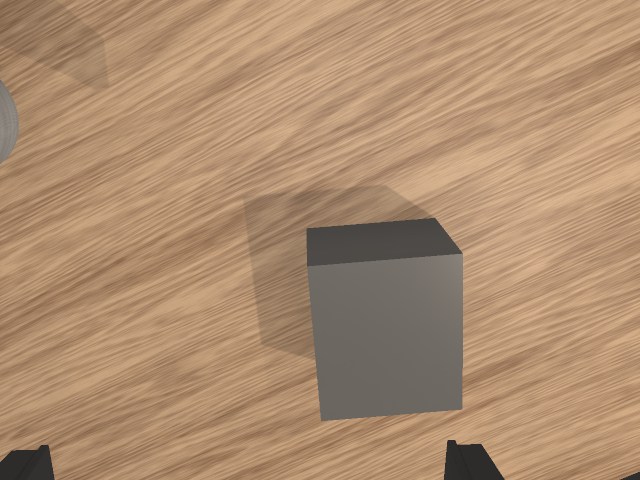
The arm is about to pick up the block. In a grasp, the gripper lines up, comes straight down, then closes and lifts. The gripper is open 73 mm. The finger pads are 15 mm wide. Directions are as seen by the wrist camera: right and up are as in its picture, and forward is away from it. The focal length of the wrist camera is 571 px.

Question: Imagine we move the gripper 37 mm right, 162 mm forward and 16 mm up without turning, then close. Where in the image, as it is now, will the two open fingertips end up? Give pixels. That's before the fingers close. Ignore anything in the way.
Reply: (294, 301) and (448, 300)

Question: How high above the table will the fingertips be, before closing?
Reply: 15 mm

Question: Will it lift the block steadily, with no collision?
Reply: Yes.

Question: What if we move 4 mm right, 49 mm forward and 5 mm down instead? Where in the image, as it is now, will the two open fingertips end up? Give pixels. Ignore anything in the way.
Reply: (152, 420) and (419, 417)

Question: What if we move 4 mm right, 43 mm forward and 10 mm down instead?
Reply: (148, 447) and (424, 443)
